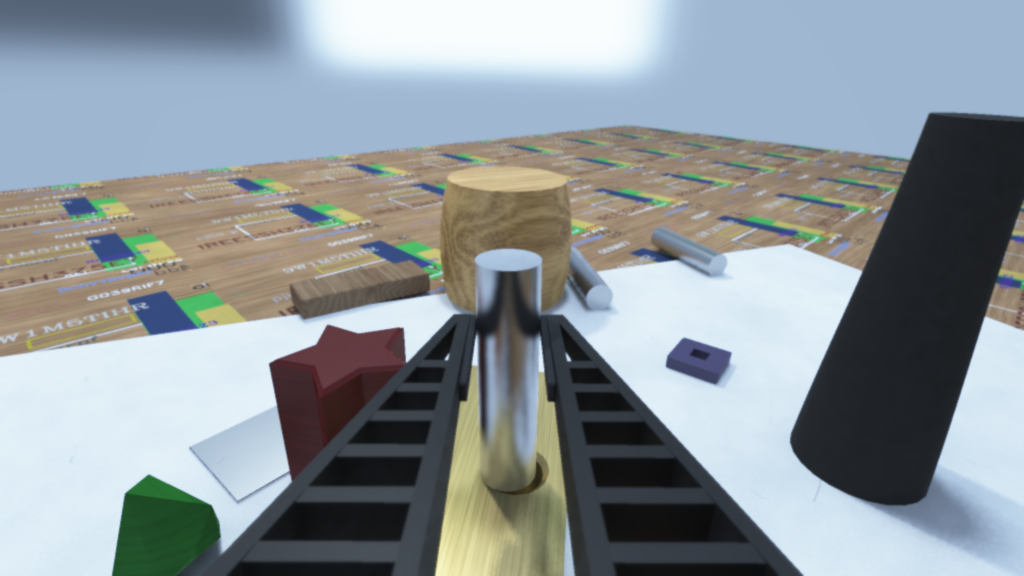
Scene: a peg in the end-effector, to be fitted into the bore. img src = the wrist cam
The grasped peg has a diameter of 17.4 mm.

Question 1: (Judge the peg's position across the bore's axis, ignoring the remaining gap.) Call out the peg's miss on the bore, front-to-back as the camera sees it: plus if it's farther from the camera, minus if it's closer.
-1.5 mm
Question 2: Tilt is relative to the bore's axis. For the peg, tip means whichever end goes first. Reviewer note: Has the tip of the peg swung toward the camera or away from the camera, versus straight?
The tip has swung 2° toward the camera.
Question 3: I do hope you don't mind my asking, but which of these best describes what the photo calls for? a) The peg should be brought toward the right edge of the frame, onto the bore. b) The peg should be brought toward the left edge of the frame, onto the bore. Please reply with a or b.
a
